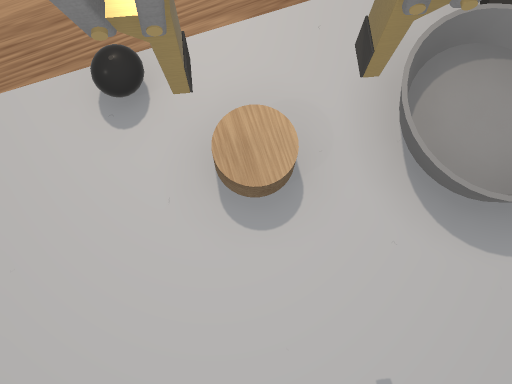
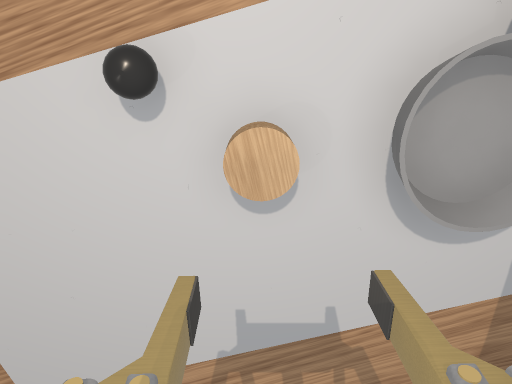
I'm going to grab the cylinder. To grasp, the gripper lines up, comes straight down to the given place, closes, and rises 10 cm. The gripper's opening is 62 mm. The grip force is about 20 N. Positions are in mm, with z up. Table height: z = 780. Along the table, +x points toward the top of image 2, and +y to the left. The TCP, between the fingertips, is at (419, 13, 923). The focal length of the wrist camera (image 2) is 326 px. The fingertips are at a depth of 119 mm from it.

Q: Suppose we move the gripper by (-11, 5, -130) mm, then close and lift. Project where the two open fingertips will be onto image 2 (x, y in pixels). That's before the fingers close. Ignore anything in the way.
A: (219, 194) and (301, 192)

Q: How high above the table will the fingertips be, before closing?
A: 13 mm

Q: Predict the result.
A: It slips out as the fingers close.

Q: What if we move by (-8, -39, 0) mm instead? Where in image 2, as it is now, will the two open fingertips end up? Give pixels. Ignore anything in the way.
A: (305, 308) and (469, 303)

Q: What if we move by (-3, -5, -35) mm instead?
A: (221, 249) and (352, 245)
